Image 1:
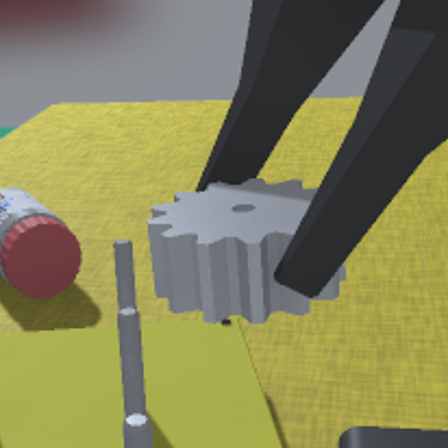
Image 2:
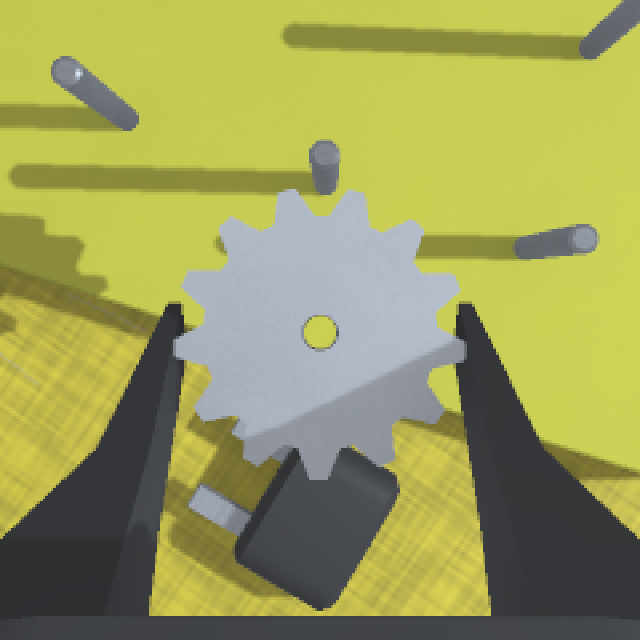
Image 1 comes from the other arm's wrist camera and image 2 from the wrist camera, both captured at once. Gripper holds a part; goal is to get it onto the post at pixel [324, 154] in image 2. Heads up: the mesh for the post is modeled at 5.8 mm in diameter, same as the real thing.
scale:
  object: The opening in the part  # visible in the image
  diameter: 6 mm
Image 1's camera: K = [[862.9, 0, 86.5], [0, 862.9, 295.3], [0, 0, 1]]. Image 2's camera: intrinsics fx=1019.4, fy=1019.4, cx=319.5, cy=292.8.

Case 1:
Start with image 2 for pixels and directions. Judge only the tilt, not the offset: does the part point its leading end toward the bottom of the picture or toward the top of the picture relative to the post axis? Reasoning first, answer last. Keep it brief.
Leading end at x=320, y=332
20 mm back along its center line: x=320, y=332
If it were straight, that would be at x=318, y=338
The difference has a component of 6.0 px toward the top of the picture
At about 6.03 px/mm, that's 6.0 / 6.03 = 1.0 mm
Its back end leans asin(1.0 / 20) = 3° that way, so its leading end points toward the bottom of the picture
=> down
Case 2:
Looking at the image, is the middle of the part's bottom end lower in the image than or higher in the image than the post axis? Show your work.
Leading end at x=320, y=332, post at x=324, y=154
Gap along the axis ≈ 1.4 mm
Pushed straight on, it lands at x=320, y=331
Its miss has a component of 177.4 px toward the bottom of the picture
Scale that way ≈ 5.37 px/mm
Offset = 177.4 / 5.37 = 33.0 mm
=> lower
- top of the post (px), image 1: x=128, y=311
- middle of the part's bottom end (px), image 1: x=248, y=282
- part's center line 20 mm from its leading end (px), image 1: x=243, y=209
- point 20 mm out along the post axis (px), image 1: x=122, y=236
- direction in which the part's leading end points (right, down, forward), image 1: [0.14, 0.90, 0.41]
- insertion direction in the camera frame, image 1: [0.08, 0.91, 0.40]
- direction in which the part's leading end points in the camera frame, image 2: [0.00, 0.03, 1.00]
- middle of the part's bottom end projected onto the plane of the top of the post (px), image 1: x=248, y=287
